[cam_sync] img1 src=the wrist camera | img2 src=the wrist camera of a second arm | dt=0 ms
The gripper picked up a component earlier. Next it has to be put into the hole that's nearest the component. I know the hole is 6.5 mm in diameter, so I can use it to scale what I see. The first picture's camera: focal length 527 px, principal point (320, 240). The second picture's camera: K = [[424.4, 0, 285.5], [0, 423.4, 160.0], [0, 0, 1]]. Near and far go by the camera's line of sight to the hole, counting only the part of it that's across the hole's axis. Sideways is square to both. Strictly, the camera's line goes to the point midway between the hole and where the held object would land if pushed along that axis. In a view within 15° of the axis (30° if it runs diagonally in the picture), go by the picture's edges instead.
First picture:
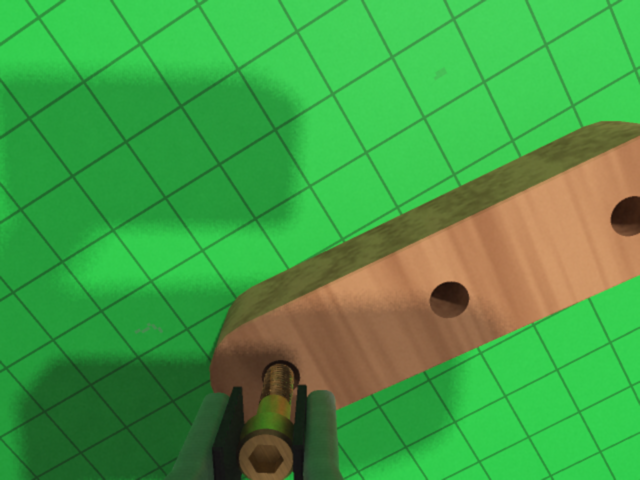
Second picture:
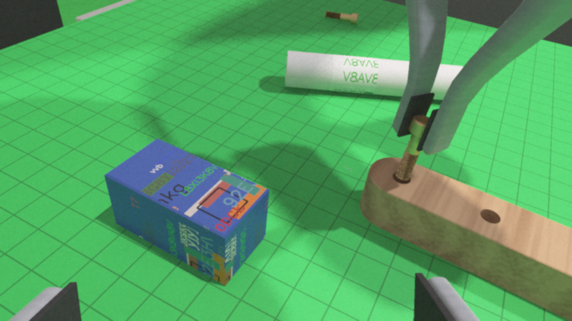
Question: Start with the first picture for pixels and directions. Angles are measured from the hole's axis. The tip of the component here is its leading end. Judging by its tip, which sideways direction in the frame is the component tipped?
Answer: Right

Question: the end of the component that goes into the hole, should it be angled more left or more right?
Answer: left

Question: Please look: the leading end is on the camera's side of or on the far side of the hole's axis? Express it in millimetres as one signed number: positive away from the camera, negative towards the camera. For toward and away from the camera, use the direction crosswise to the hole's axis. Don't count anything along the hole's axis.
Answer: -0.3

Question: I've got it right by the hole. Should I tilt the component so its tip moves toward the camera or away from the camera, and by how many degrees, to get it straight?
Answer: Tip toward the camera, 6°
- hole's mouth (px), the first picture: (281, 377)
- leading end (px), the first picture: (279, 376)
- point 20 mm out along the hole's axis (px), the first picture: (274, 457)
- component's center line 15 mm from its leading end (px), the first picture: (272, 423)
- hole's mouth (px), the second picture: (401, 177)
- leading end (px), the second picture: (402, 176)
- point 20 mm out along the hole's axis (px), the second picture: (417, 132)
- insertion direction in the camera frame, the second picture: [-0.09, 0.77, 0.63]
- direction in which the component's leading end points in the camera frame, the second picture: [-0.16, 0.81, 0.57]
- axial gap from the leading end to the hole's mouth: 0.4 mm
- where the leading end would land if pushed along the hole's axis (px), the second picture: (402, 177)
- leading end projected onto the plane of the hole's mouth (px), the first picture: (279, 375)

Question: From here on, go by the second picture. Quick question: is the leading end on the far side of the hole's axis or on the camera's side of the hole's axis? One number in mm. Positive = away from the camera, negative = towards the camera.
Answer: 0.4

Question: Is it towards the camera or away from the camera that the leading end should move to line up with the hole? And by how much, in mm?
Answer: 0.4 mm towards

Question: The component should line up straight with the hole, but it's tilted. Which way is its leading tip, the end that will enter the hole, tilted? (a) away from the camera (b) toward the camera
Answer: b
